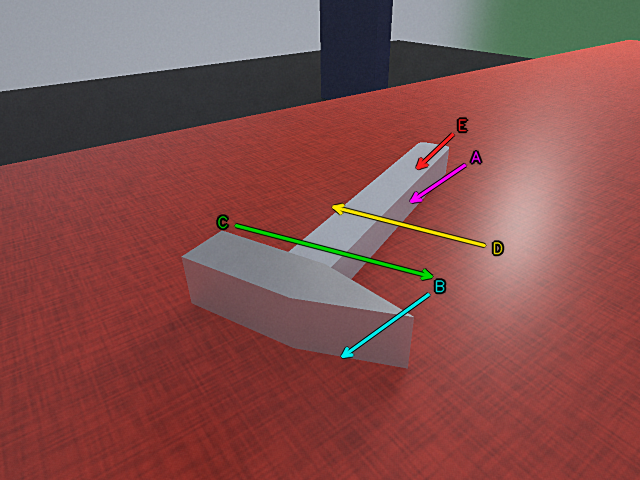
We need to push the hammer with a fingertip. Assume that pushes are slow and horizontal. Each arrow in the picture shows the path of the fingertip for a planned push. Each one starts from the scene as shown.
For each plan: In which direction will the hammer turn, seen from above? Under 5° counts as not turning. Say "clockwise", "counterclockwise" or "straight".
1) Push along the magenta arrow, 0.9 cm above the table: straight
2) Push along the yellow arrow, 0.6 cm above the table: counterclockwise
